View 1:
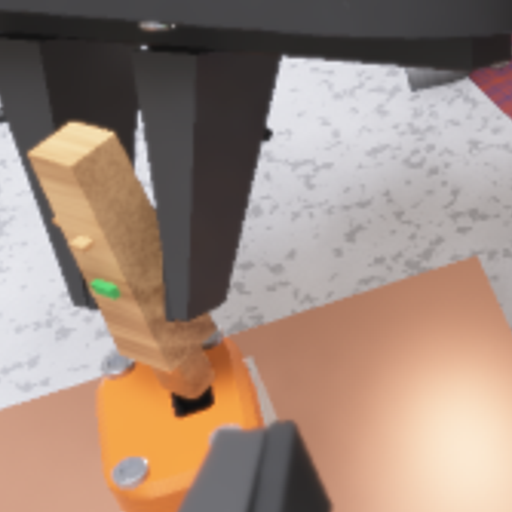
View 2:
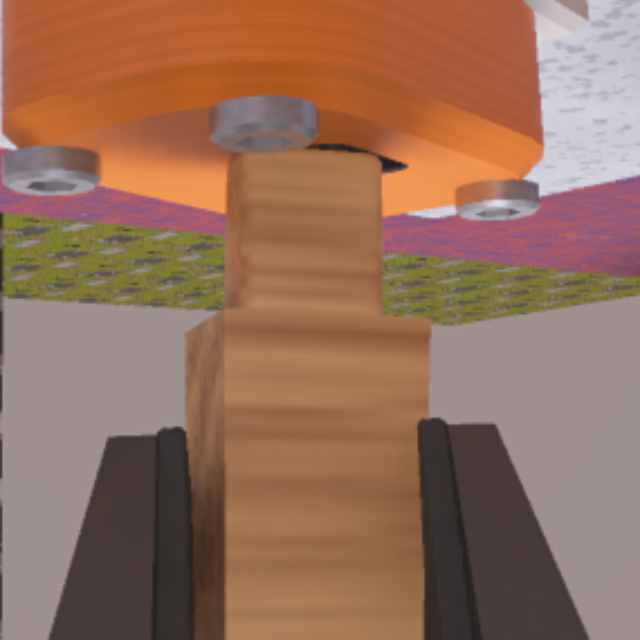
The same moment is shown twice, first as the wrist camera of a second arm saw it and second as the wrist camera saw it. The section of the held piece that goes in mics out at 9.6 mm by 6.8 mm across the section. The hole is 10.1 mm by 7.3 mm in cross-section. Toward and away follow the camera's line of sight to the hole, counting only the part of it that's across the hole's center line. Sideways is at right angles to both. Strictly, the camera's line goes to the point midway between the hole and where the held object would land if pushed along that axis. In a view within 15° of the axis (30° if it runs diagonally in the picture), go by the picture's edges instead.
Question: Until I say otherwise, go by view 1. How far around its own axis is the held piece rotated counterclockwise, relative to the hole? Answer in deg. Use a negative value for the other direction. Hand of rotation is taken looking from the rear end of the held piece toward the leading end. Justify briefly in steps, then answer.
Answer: Across its leading end, its midline runs from [177, 394] to [200, 371]
Matched to the hole, that would run from [172, 388] to [205, 376]
So it's rolled about 40° counterclockwise
=> 40
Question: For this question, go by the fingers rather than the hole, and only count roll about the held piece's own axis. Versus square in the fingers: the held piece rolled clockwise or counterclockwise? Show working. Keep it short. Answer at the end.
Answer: Across its leading end, its midline runs from [177, 394] to [200, 371]
Square in the fingers, that would run from [180, 394] to [197, 370]
So it's rolled about 13° clockwise
=> clockwise
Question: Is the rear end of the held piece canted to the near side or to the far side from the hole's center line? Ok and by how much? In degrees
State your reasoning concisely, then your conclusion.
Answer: If it were straight, the held piece would be seen about 49° from end-on
It's seen about 51° from end-on
Its rear end leans 51 - 49 = 2° to the far side, so its leading end points to the near side
=> far side, 2°
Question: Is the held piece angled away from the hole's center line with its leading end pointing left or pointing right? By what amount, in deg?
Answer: right, 1°
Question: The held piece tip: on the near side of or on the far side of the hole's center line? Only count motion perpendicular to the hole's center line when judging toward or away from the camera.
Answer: far side
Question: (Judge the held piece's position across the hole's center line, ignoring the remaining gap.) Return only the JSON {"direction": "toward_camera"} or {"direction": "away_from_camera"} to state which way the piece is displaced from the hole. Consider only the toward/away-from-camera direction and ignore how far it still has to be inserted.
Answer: {"direction": "away_from_camera"}
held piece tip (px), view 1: [189, 382]
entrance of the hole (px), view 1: [192, 395]
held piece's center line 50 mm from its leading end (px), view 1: [88, 178]
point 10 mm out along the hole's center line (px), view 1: [175, 358]
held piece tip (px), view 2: [303, 161]
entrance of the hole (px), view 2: [331, 164]
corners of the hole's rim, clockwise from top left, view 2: [244, 160], [335, 142], [414, 167], [327, 183]
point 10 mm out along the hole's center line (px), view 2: [337, 308]
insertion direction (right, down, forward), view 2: [-0.04, -0.98, 0.19]
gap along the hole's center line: 0.4 mm
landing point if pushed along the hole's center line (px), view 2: [303, 156]
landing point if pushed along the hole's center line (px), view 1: [189, 384]
